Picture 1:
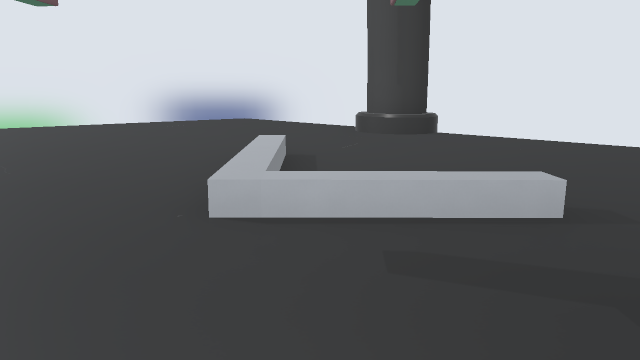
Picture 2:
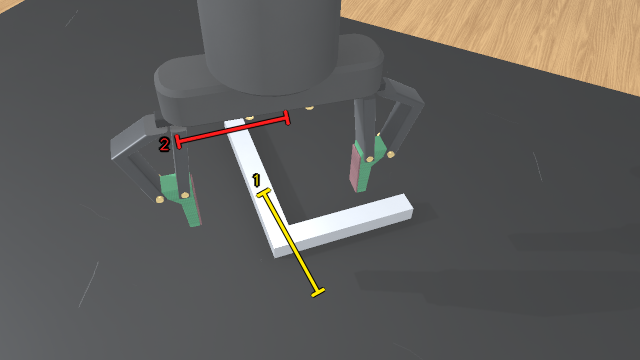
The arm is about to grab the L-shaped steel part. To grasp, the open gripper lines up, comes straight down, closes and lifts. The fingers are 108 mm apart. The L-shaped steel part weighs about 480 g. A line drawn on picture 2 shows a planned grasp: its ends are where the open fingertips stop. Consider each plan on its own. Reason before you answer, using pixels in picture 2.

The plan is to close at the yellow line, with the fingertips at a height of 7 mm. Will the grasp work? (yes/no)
Open fingertips: (263, 192) and (318, 292)
Way in: a finger hits the L-shaped steel part at (255, 190).
Answer: no

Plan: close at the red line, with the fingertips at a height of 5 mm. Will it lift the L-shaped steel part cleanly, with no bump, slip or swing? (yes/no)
Open fingertips: (178, 141) and (286, 117)
Way in: clear.
The fingers overlap it by 8 mm from their tips.
Width at the pads: 17 mm
Once gripped, the pads press on it head-on.
Weight: about 480 g
Center of mass: (291, 194), 103 mm horizontally from the middle of where it's gripped
That's more twist than the pads can resist.
Answer: no
